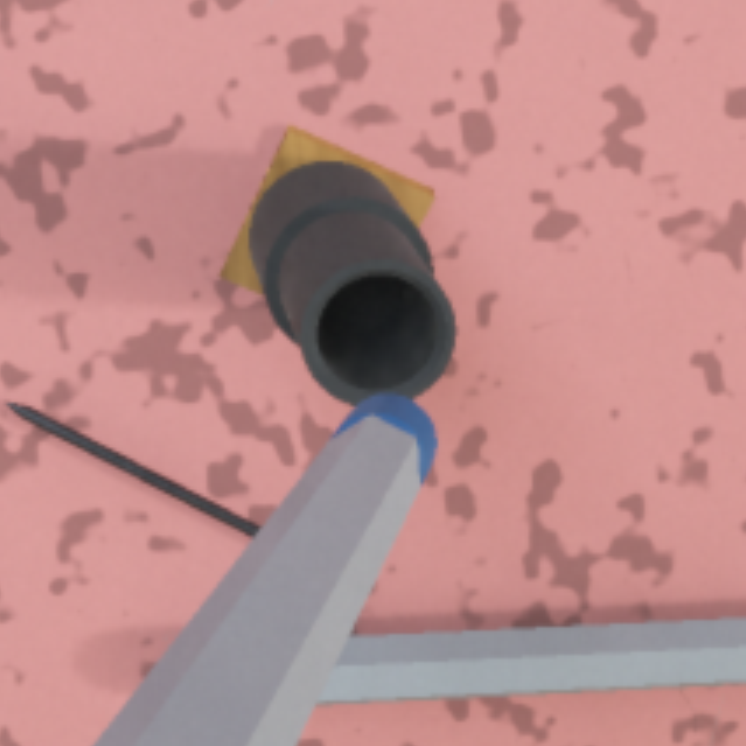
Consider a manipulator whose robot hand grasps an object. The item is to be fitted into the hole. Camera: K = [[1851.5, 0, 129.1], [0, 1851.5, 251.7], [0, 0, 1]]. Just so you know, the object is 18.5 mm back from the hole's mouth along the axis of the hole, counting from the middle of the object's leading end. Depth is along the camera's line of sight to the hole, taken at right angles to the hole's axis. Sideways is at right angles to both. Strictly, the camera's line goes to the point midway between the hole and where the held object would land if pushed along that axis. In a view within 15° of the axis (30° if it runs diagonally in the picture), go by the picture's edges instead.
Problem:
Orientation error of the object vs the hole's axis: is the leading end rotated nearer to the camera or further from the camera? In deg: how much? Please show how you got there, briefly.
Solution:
Leading end at (390,439)
50 mm back along its center line: (319,552)
If it were straight, that would be at (480,634)
The difference has a component of 129.3 px nearer to the camera
At about 10.32 px/mm, that's 129.3 / 10.32 = 12.5 mm
Its tail end leans asin(12.5 / 50) = 14° that way, so its leading end points further from the camera
Answer: Further, 14°

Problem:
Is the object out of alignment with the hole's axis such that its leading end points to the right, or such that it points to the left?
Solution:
Right

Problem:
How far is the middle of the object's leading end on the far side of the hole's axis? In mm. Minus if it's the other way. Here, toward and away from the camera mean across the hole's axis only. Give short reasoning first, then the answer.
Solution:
Leading end at (390,439), hole at (378,335)
Gap along the axis ≈ 18.5 mm
Pushed straight in, it lands at (366,387)
Its miss has a component of 42.3 px further from the camera
Scale that way ≈ 7.61 px/mm
Offset = 42.3 / 7.61 = 5.6 mm
Answer: +5.6

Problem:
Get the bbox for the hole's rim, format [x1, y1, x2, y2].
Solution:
[317, 276, 438, 392]

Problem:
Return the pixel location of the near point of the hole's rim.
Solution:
(352,283)

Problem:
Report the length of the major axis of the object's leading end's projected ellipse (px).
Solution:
79 px

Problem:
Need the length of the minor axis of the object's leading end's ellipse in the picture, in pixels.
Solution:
75 px

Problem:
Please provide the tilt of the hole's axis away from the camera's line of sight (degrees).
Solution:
19°

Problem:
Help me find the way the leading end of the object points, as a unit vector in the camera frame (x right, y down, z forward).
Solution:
[0.26, -0.11, 0.96]
